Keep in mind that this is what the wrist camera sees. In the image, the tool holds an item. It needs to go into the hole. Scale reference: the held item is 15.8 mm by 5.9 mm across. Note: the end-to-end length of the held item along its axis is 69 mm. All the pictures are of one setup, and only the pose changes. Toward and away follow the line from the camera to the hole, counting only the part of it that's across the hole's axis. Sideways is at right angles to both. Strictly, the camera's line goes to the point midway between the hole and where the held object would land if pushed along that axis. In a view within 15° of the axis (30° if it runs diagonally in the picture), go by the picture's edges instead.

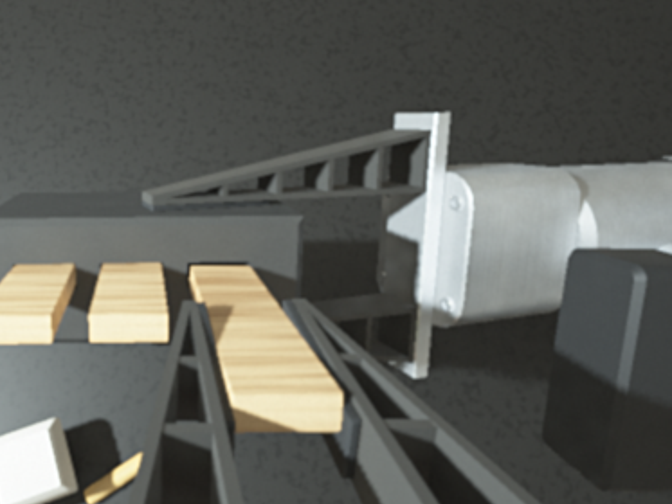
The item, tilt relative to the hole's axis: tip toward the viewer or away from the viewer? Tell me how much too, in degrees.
0°
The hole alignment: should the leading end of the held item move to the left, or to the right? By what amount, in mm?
0.0 mm
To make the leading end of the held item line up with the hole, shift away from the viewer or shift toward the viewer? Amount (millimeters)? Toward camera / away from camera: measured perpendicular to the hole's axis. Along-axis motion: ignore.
0.0 mm
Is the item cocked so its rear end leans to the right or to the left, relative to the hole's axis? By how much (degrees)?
0°
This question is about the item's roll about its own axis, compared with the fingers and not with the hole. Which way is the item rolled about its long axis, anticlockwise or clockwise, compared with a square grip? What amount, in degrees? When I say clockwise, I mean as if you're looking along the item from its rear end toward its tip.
0°
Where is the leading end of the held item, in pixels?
(219, 276)
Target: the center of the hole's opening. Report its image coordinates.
(218, 274)

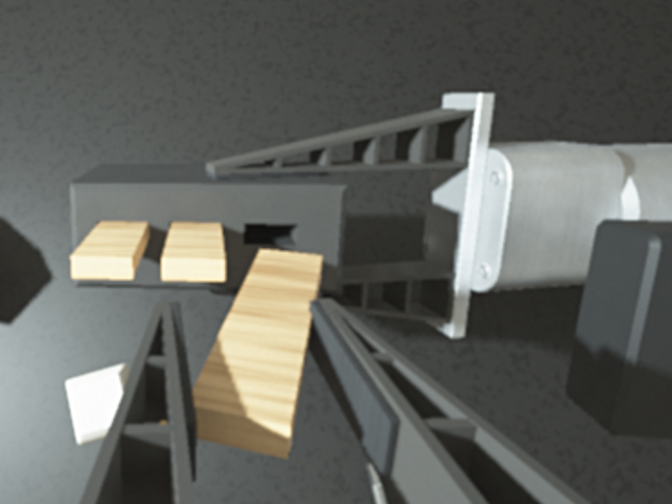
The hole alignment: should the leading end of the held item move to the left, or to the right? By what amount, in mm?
Left, 1.5 mm
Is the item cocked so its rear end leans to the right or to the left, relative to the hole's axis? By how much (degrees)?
Left, 15°
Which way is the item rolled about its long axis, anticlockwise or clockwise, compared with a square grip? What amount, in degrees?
Anticlockwise, 1°
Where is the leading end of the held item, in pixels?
(290, 263)
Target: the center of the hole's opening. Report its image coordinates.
(270, 234)

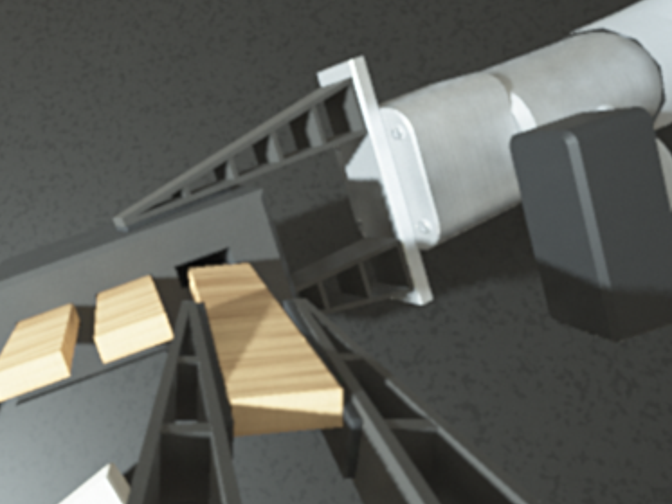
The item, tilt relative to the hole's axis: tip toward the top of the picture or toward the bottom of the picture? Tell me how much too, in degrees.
Up, 5°
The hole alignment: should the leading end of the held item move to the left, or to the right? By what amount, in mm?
Left, 2.1 mm
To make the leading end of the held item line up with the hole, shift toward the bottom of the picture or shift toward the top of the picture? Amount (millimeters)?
Up, 0.6 mm
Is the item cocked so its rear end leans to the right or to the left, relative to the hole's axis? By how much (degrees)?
Left, 4°
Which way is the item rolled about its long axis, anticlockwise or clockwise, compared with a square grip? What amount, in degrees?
Anticlockwise, 5°
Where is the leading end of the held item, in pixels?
(219, 276)
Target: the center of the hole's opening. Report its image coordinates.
(205, 267)

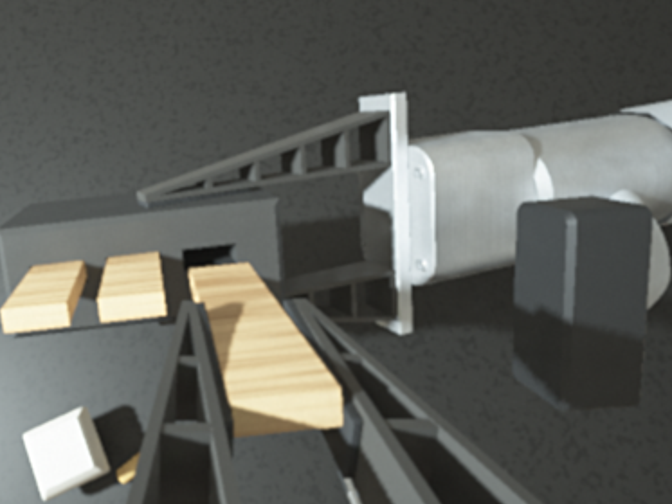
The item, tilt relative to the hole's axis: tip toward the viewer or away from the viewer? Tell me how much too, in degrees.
0°
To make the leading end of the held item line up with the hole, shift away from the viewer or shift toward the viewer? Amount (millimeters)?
Away, 0.6 mm
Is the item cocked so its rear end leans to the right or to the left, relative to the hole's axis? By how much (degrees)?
0°
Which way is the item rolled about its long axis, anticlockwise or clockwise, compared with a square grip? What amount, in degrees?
Anticlockwise, 6°
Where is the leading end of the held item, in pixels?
(219, 276)
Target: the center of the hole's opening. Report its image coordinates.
(209, 257)

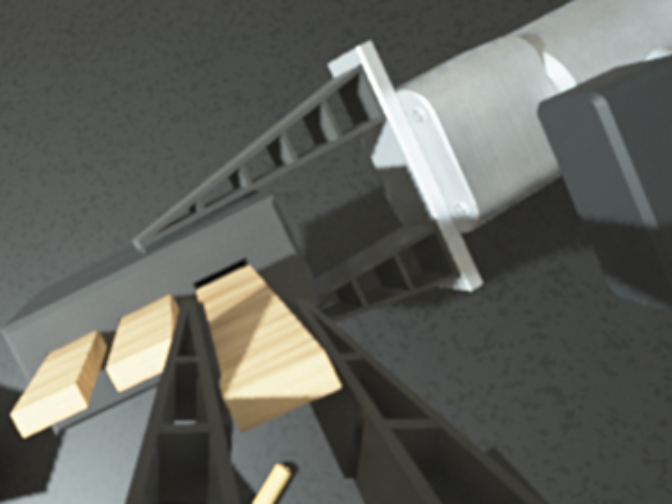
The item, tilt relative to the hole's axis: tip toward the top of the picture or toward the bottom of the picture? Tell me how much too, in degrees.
0°
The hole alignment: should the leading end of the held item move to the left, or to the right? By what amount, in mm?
Left, 0.1 mm
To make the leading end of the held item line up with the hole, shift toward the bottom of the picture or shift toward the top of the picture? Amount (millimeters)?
Up, 0.2 mm
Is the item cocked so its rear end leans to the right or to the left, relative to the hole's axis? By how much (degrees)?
0°
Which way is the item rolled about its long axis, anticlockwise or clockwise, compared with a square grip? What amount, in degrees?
Anticlockwise, 26°
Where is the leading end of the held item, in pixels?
(227, 287)
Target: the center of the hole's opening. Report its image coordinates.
(224, 281)

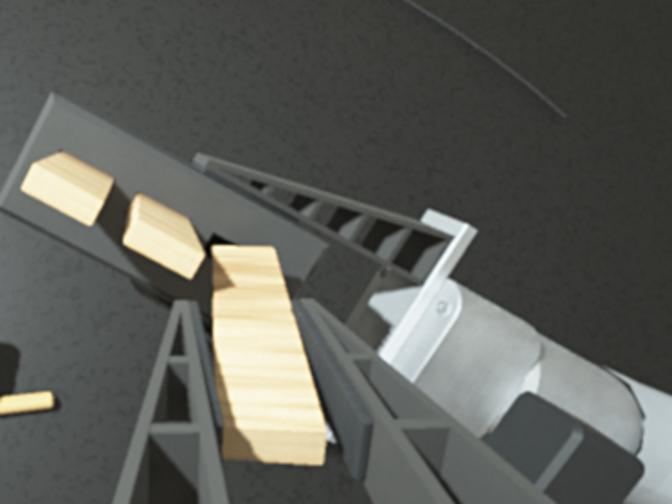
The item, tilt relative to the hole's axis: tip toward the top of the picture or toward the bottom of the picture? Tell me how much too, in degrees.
Up, 9°
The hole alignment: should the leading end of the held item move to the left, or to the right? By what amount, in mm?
Left, 1.4 mm
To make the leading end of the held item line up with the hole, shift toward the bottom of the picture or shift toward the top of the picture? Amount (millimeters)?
Down, 1.7 mm
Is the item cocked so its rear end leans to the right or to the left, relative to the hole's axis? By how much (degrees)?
Left, 7°
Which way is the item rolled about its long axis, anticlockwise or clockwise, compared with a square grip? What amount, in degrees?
Anticlockwise, 1°
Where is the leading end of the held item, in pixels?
(242, 257)
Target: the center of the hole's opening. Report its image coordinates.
(232, 256)

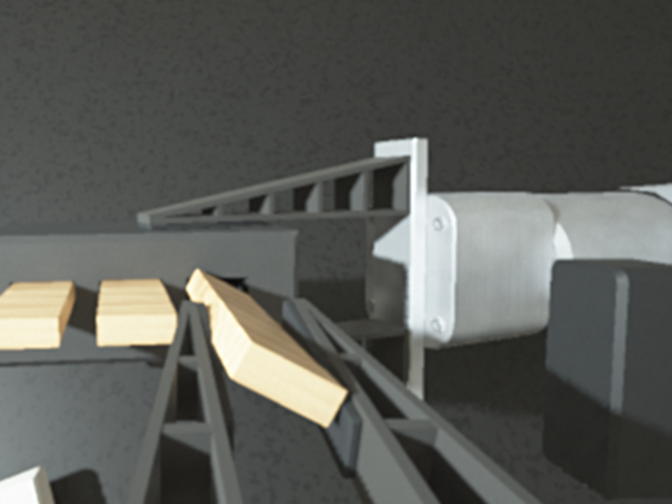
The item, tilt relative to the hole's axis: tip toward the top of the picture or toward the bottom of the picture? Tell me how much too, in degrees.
0°
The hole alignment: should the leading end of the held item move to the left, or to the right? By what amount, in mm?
Right, 0.4 mm
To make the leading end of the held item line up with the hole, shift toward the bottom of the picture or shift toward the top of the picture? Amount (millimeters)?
Up, 0.1 mm
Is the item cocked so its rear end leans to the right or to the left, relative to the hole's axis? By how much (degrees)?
Left, 2°
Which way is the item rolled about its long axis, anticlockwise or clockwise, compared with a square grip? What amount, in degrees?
Clockwise, 28°
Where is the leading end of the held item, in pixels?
(217, 292)
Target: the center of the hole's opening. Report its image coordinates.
(217, 290)

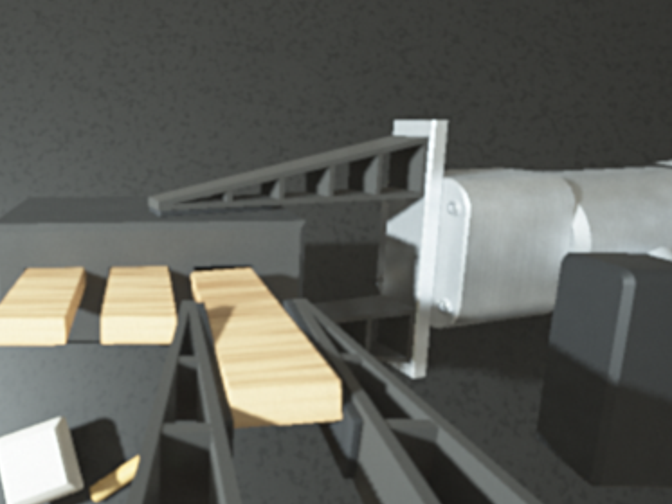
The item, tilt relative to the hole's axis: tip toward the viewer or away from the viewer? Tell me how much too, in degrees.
Away, 2°
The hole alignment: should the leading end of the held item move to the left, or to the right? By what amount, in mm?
Right, 0.8 mm
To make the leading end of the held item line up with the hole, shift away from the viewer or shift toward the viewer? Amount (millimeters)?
Away, 1.7 mm
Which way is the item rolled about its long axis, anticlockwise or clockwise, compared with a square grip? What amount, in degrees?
Anticlockwise, 4°
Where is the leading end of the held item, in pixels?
(221, 281)
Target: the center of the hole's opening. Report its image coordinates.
(223, 277)
